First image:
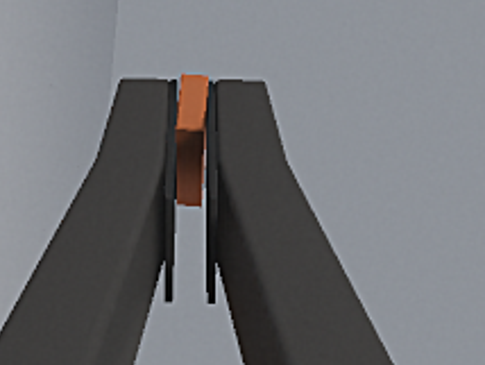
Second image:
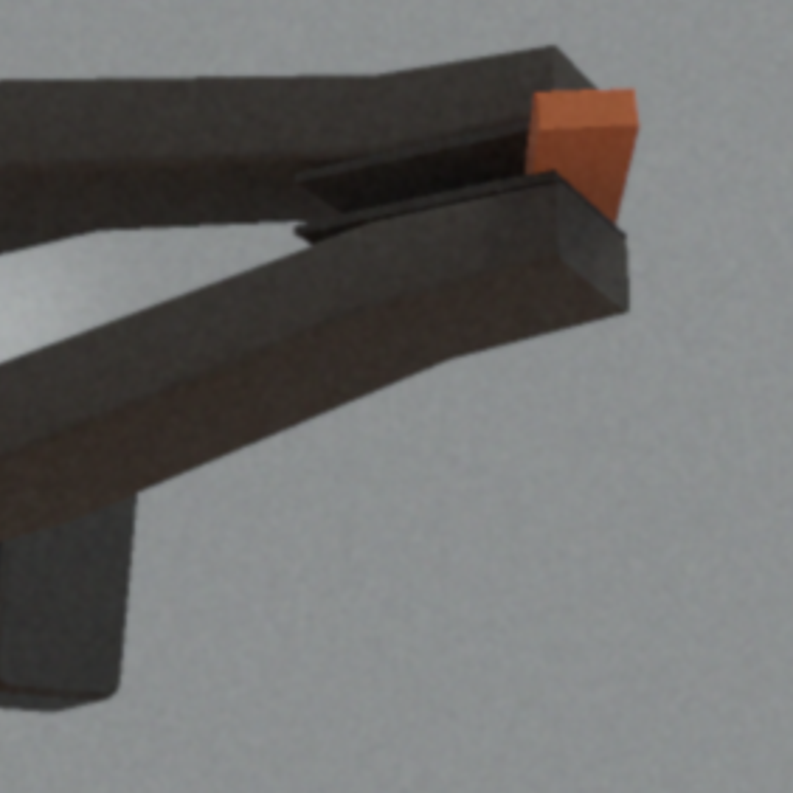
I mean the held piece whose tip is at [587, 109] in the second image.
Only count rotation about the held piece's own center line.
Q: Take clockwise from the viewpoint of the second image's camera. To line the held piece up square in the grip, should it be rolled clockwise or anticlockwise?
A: clockwise
